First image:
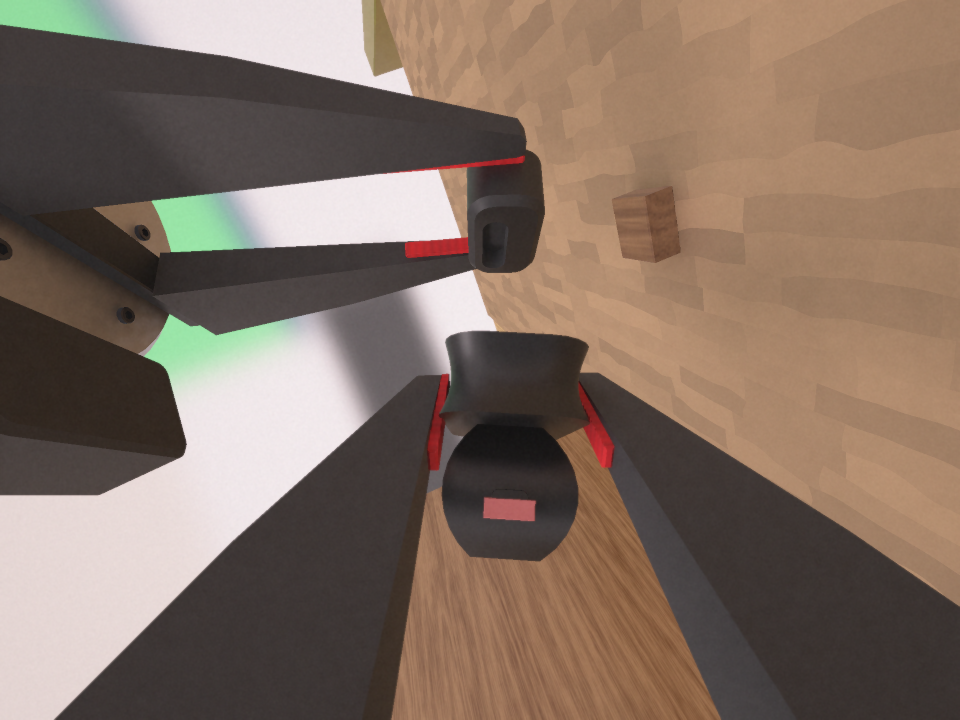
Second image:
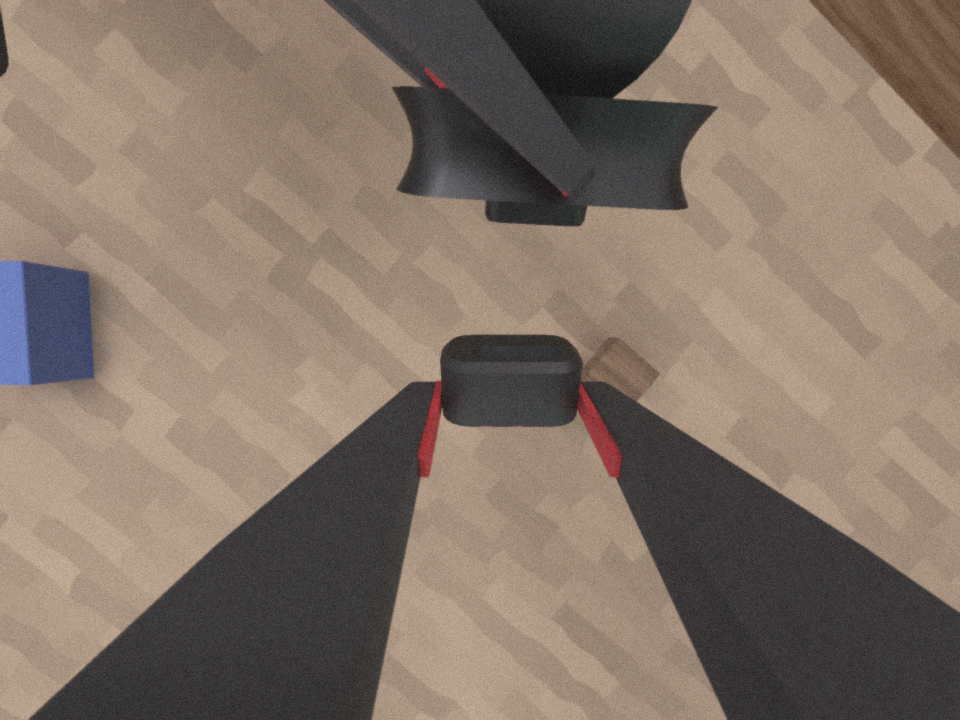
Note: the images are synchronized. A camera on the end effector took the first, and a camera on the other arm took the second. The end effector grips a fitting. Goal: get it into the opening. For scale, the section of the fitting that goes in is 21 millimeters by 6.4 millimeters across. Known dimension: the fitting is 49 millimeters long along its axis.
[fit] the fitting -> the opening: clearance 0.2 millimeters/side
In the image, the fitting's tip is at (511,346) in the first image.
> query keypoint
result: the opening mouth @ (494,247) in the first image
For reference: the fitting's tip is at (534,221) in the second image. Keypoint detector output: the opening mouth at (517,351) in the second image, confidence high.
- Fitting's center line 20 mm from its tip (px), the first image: (507,424)
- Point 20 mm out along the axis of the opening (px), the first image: (496,312)
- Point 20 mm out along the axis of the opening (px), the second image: (521,266)
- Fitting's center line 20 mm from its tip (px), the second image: (547,109)
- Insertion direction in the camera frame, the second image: [0.00, 0.90, 0.44]
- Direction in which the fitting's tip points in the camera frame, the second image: [-0.05, 0.86, 0.51]
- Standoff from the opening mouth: 29 mm
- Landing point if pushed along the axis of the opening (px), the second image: (527,345)
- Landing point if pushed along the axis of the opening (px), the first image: (506,252)
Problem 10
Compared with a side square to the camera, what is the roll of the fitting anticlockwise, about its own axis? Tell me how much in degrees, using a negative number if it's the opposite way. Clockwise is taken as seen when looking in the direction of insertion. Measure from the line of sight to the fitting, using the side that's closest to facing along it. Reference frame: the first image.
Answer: -3
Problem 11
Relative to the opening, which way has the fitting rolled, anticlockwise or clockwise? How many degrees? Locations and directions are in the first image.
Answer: 0°
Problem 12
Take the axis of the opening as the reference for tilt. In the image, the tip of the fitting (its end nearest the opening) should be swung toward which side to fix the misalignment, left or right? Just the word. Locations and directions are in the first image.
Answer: left
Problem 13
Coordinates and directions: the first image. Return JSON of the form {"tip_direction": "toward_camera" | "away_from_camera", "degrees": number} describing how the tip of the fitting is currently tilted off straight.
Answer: {"tip_direction": "toward_camera", "degrees": 3}
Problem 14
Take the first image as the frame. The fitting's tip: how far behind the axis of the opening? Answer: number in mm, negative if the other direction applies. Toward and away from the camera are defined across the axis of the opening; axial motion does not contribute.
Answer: +3
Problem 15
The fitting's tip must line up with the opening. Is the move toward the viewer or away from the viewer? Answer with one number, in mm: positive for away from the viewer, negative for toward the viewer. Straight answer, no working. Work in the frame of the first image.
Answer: -3
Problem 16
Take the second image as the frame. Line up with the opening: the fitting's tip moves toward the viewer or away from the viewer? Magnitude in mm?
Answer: 4 mm toward
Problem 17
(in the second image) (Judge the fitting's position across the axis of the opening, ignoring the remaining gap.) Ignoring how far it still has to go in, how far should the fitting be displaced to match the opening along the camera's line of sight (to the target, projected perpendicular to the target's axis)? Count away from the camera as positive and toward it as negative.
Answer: -4 mm
